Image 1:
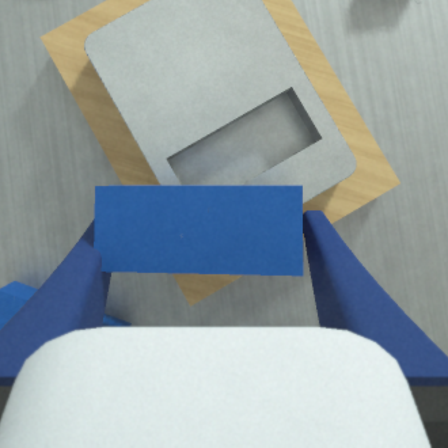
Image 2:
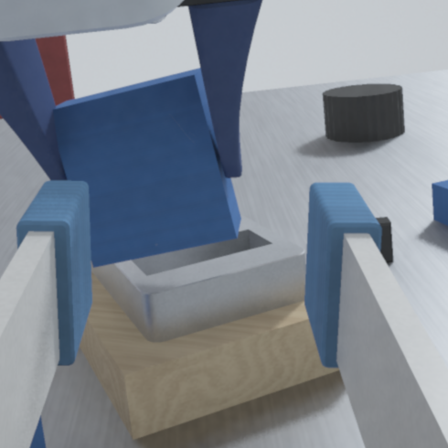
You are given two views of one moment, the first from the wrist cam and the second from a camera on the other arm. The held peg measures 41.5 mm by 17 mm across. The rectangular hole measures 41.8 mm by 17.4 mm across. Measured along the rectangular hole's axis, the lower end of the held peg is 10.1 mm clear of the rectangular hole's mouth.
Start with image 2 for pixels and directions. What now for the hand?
Tilt the held peg's back end 8° right, pivoting on its leading end. Roll it 30° counterclockwise, as seen from its back end. Shift the held peg 9.2 mm right and 17.4 mm away from the camera. Then slide it straight in.
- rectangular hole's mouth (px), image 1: (244, 148)
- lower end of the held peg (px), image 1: (224, 217)
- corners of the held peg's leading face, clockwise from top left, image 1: (149, 184), (302, 185), (303, 250), (149, 248)
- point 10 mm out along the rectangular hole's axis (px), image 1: (246, 146)
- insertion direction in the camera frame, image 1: [0.00, 0.09, 1.00]
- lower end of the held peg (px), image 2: (169, 242)
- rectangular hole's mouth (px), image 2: (201, 251)
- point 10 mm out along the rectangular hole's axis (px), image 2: (197, 220)
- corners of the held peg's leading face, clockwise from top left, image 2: (108, 246), (241, 218), (237, 238), (93, 267)
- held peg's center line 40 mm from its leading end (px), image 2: (131, 108)
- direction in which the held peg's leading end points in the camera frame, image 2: [0.25, 0.96, 0.15]
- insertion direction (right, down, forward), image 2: [0.11, 0.98, 0.18]
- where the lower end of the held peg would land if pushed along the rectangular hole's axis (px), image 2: (173, 275)
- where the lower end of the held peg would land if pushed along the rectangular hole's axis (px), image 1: (224, 214)
